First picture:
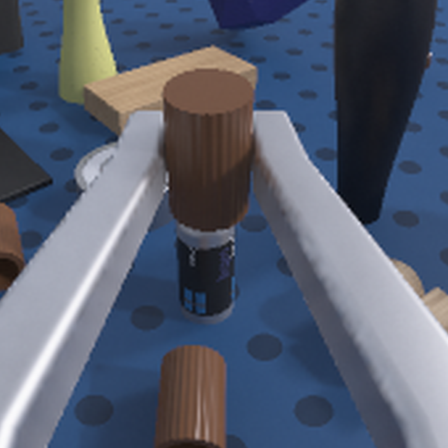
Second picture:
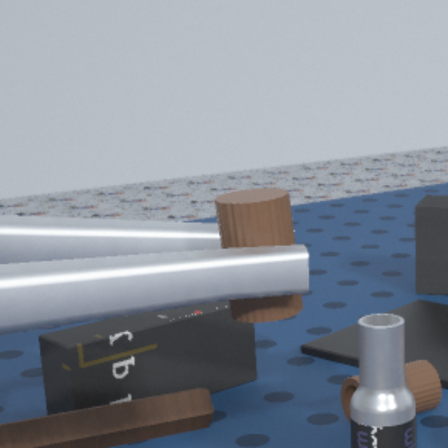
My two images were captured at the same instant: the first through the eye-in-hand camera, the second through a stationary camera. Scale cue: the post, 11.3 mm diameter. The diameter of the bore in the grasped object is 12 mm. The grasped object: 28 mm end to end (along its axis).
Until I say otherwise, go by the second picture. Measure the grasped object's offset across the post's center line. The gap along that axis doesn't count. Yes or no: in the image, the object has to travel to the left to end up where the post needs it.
No
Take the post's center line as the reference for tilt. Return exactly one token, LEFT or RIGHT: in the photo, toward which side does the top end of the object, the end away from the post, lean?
LEFT
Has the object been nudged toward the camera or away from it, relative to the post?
Toward it
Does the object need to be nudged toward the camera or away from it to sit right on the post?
Away from it
